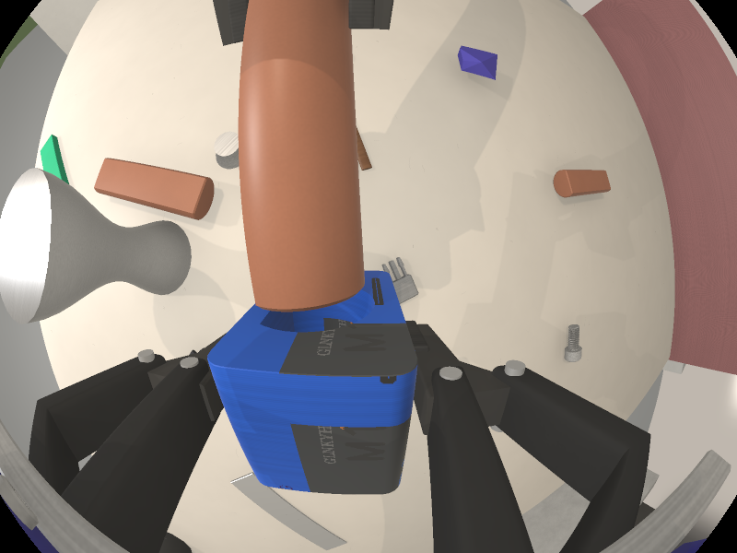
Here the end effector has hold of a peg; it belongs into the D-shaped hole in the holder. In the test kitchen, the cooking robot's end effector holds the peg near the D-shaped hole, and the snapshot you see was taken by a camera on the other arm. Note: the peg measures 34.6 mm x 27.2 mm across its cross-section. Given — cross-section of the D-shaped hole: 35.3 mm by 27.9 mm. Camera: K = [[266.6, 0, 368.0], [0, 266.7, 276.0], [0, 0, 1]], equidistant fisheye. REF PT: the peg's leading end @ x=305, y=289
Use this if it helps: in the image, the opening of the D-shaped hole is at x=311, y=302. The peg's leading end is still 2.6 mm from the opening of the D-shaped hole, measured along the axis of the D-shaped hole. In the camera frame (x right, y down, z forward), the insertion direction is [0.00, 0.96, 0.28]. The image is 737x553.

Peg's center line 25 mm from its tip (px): x=296, y=202
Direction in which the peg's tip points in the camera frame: [0.05, 0.96, 0.27]
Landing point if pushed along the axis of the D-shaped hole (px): x=306, y=298
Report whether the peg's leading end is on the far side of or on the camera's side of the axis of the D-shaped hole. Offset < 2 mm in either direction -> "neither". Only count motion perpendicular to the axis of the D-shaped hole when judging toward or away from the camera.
Far side
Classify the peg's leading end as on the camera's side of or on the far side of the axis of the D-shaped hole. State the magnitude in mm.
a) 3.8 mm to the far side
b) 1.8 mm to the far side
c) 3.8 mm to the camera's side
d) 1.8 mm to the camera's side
a
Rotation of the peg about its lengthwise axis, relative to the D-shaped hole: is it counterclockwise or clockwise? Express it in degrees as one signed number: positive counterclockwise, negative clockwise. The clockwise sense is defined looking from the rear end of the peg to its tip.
0
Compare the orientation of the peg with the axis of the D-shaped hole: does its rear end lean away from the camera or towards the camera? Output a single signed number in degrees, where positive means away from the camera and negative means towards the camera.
1
